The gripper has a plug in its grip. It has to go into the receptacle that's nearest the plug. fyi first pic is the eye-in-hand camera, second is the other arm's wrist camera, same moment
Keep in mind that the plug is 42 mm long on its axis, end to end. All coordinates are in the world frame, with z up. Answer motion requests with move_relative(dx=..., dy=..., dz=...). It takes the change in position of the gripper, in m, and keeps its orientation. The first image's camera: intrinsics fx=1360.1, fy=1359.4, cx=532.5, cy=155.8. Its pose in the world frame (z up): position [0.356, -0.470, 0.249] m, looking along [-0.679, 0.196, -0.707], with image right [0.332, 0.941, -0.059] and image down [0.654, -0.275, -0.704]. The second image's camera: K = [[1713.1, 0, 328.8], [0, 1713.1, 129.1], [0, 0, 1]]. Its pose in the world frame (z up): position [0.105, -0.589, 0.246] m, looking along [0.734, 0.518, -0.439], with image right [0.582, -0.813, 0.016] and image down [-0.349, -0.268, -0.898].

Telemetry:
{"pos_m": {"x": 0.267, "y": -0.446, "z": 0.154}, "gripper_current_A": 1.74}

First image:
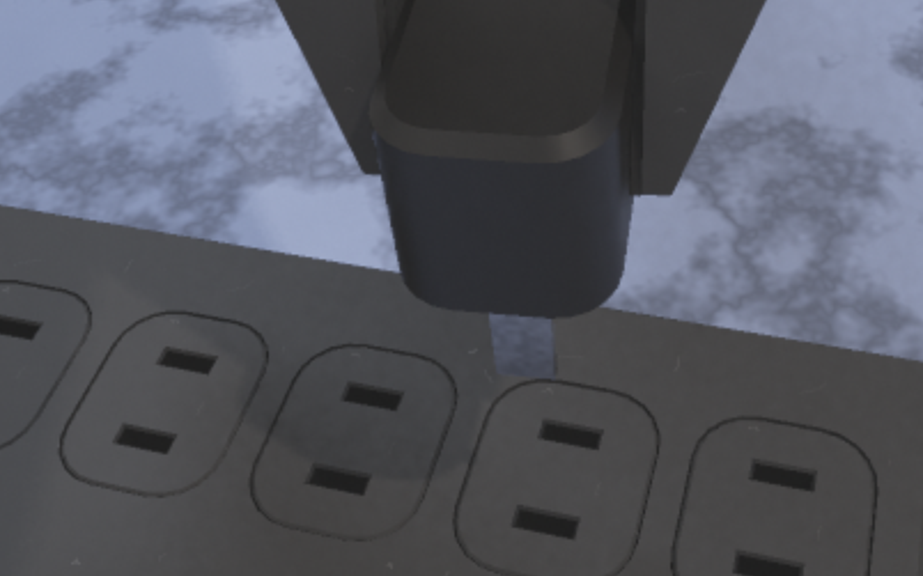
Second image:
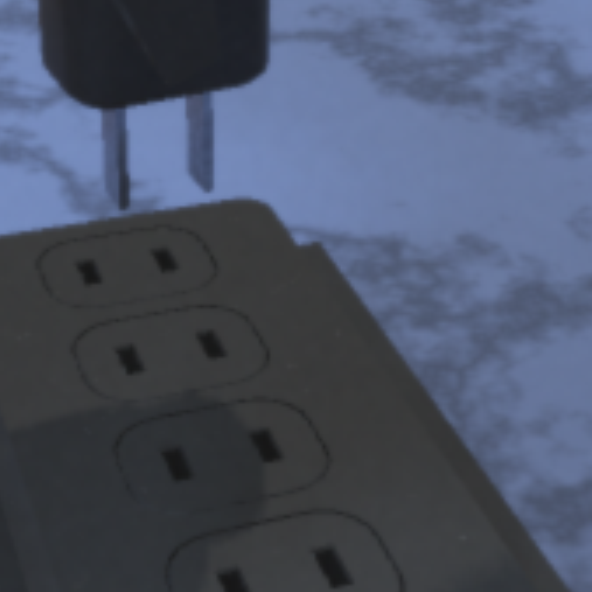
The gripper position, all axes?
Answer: {"x": 0.267, "y": -0.446, "z": 0.154}

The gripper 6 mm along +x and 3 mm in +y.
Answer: move_relative(dx=0.006, dy=0.003, dz=0.000)
